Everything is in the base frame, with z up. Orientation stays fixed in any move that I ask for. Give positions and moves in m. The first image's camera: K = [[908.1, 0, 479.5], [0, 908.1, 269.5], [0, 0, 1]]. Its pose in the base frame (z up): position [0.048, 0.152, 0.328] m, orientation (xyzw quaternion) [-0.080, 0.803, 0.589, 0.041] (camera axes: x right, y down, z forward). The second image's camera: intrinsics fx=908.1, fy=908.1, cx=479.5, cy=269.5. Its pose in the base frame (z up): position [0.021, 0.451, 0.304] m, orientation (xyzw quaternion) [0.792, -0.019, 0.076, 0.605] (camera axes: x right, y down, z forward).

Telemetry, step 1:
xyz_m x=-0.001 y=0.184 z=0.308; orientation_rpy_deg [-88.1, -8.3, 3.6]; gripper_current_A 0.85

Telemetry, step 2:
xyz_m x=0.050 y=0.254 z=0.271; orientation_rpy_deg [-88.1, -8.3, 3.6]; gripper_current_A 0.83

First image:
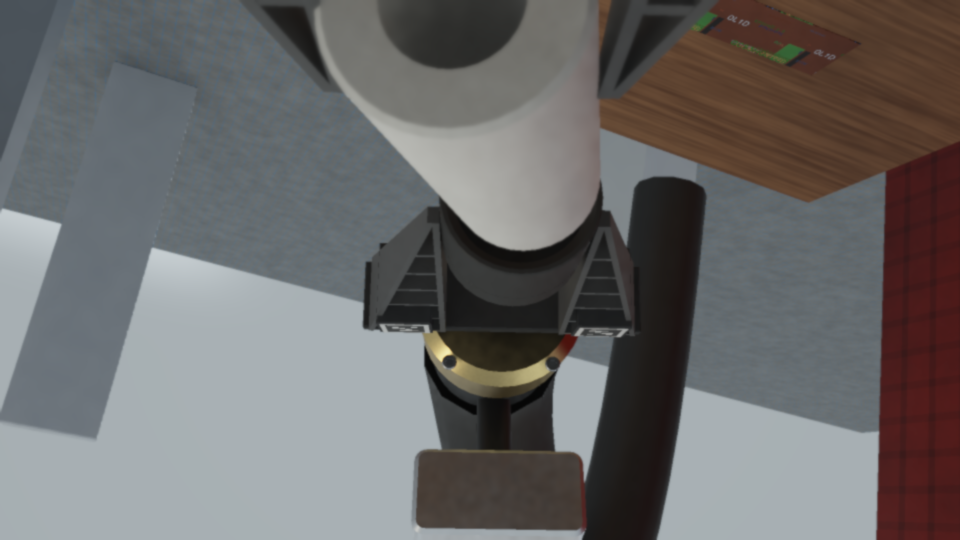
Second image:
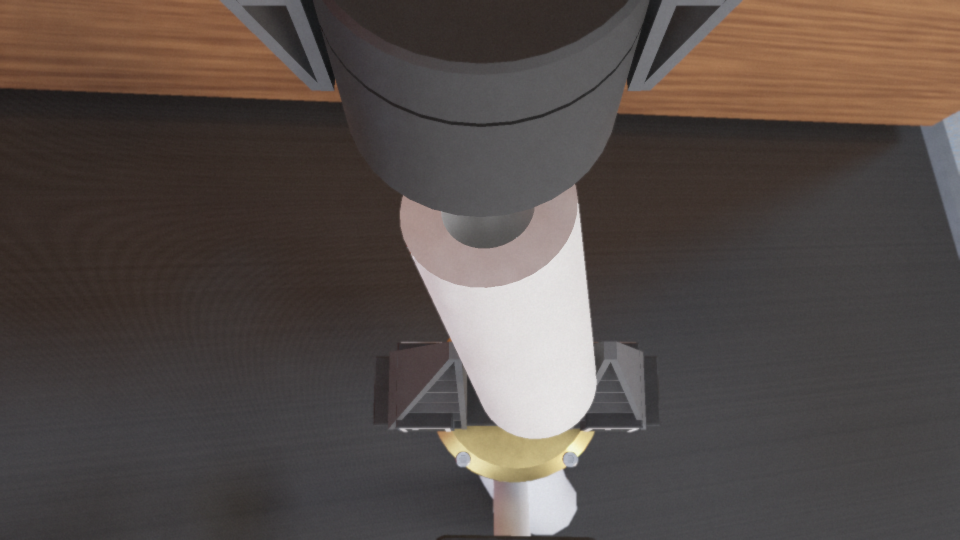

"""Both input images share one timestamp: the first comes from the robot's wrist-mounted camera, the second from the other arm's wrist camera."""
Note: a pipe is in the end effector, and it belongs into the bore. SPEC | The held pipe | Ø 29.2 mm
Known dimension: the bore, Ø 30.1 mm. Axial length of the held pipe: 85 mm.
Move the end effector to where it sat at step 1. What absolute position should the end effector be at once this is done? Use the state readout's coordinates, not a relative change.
x=-0.001 y=0.184 z=0.308
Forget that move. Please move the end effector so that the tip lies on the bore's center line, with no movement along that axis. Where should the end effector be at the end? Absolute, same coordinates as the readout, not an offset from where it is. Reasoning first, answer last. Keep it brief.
Now at x=0.050 y=0.254 z=0.271
Move by x=0.000 y=0.000 z=-0.005
x: 0.050 + 0.000 = 0.050
y: 0.254 + 0.000 = 0.254
z: 0.271 - 0.005 = 0.266
So: x=0.050 y=0.254 z=0.266
